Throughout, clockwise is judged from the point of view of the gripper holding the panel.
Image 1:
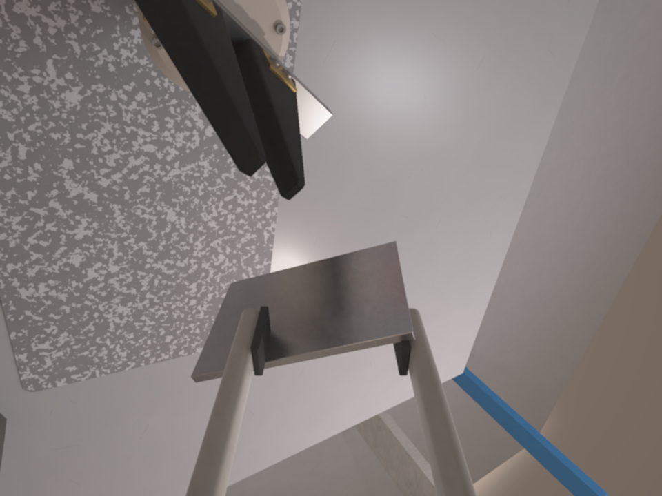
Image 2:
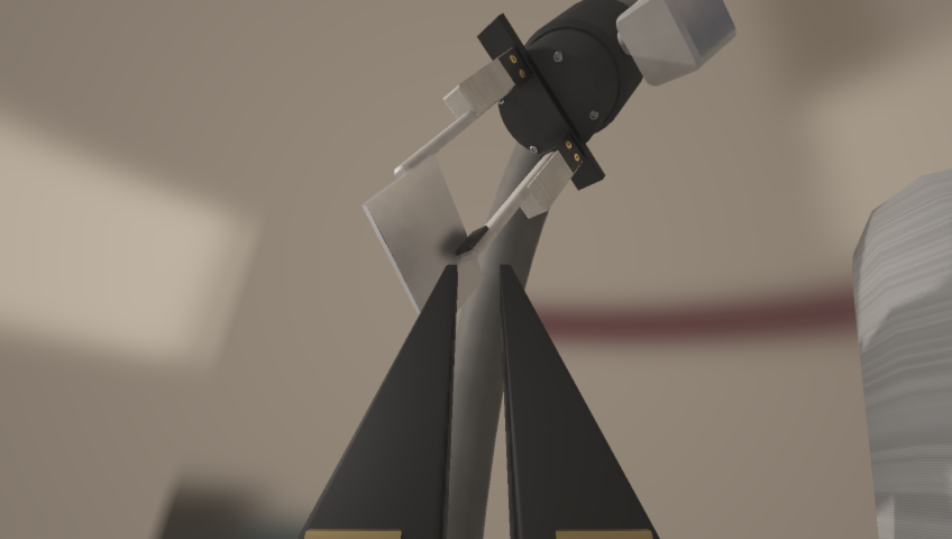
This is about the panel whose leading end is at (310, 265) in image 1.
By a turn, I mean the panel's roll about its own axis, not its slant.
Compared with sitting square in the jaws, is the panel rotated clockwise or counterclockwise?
Counterclockwise
